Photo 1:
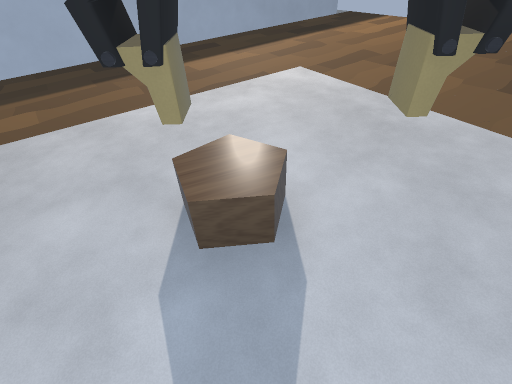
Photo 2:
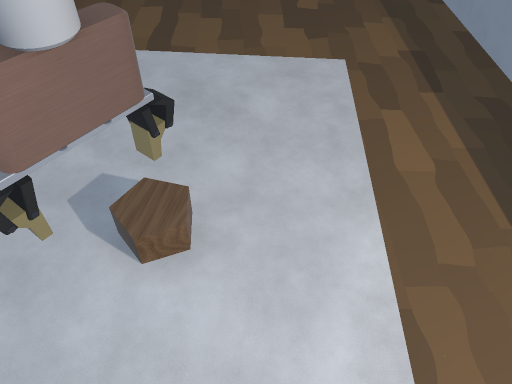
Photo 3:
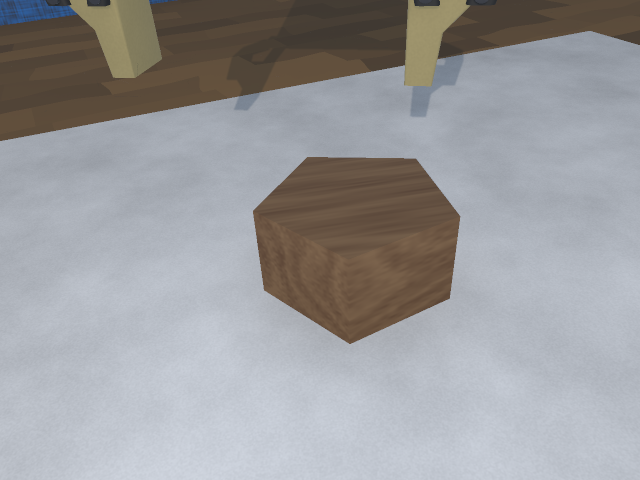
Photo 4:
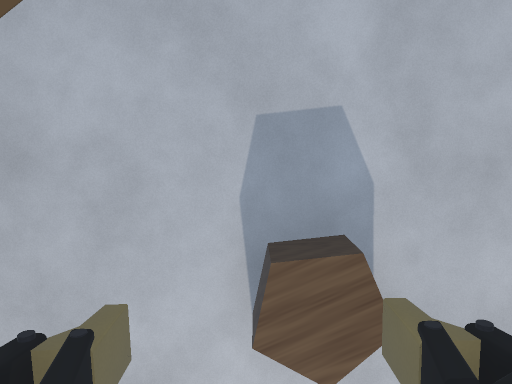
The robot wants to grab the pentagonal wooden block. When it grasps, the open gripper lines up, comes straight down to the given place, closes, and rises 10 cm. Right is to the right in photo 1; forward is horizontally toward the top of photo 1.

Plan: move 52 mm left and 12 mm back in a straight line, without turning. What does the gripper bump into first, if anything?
Nothing
